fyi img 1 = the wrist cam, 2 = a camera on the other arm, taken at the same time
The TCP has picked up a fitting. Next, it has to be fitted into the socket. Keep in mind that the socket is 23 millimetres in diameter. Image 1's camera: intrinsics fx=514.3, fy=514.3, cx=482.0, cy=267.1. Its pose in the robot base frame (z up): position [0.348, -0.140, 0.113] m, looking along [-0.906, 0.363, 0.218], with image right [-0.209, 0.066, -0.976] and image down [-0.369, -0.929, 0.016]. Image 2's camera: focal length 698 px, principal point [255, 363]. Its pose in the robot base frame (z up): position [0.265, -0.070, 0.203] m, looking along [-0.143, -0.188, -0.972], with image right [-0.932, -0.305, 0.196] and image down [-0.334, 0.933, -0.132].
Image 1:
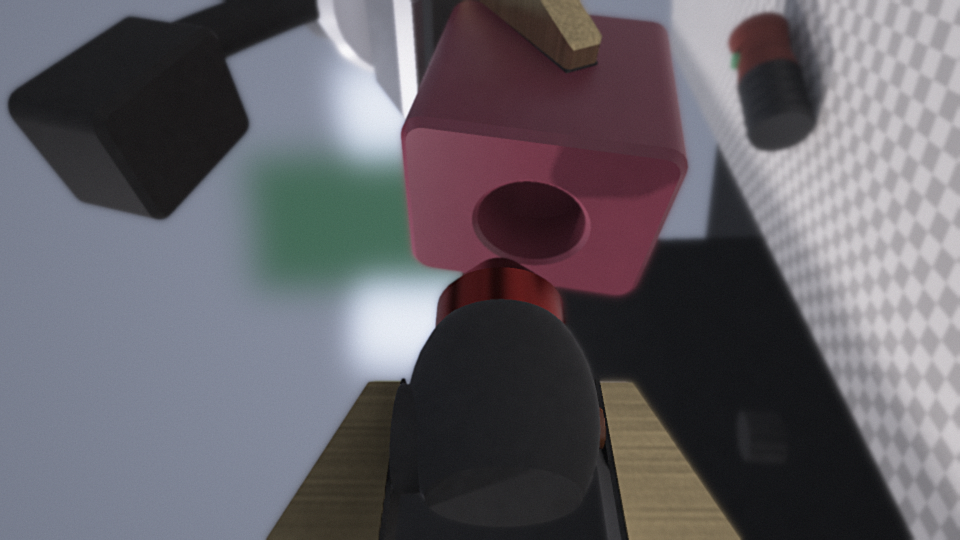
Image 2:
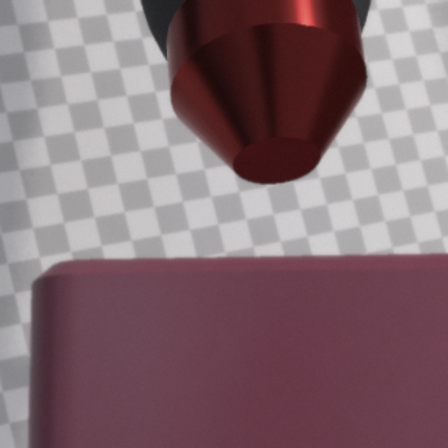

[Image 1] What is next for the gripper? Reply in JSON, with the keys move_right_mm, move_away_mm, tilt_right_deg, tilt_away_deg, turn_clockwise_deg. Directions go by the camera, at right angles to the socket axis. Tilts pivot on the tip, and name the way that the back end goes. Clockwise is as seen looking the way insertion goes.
{"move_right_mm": 4.6, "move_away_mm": 1.9, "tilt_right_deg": -8, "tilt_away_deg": 5, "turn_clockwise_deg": 0}
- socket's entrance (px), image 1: [530, 226]
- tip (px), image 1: [498, 276]
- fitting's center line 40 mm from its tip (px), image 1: [503, 492]
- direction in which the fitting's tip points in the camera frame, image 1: [0.01, -0.71, 0.70]
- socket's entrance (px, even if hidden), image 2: [295, 312]
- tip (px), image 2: [276, 162]
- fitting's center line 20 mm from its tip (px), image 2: [259, 10]
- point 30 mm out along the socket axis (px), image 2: [291, 64]
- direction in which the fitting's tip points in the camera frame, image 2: [0.09, 0.96, -0.25]
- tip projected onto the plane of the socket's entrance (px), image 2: [278, 305]
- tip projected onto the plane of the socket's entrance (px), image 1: [509, 216]
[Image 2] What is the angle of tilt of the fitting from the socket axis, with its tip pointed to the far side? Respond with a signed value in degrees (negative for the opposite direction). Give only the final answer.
-8
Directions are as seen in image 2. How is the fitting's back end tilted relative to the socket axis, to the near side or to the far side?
far side
